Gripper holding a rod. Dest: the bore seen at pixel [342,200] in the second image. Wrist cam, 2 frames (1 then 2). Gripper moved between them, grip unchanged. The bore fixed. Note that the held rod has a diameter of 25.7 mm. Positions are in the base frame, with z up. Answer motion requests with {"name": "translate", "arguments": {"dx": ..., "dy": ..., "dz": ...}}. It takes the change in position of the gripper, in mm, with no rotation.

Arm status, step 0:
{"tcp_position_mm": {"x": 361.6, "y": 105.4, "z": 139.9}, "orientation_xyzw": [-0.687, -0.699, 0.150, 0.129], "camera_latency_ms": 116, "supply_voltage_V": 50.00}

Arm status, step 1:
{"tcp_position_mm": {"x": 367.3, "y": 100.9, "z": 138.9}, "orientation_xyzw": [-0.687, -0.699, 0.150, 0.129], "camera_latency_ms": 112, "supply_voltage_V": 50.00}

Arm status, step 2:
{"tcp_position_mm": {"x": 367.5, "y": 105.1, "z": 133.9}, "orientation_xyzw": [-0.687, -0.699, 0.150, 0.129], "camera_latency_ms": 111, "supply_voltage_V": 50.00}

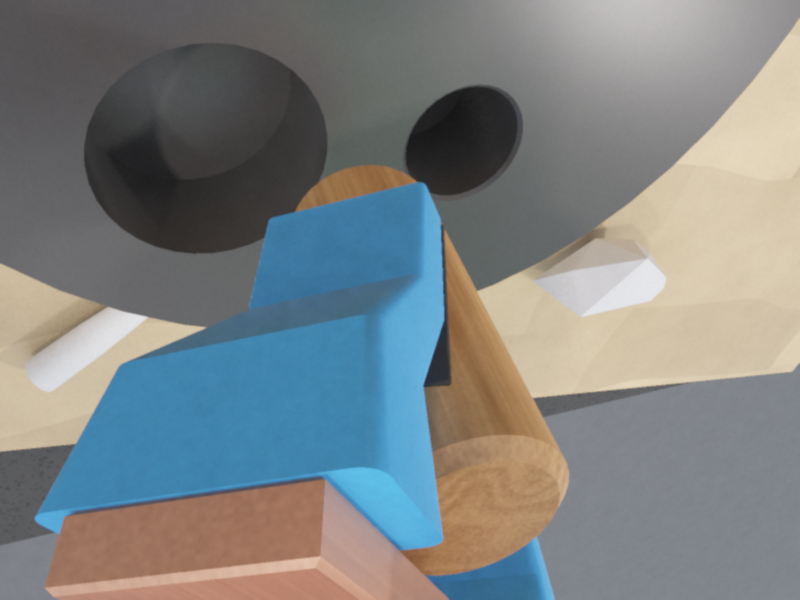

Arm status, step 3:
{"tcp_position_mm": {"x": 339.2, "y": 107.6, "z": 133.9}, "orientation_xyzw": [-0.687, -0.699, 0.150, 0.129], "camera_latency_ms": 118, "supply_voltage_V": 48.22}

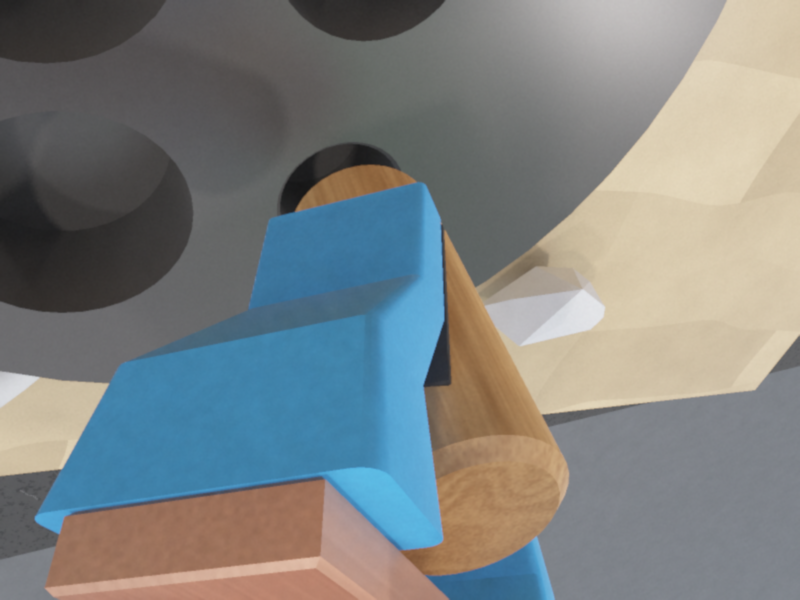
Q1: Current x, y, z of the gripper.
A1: {"x": 339.2, "y": 107.6, "z": 133.9}

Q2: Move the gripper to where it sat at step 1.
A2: {"name": "translate", "arguments": {"dx": 28.1, "dy": -6.7, "dz": 5.0}}

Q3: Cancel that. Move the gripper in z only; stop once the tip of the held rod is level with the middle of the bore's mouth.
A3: {"name": "translate", "arguments": {"dx": 0.0, "dy": 0.0, "dz": -21.1}}

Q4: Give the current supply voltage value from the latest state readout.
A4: 48.22 V
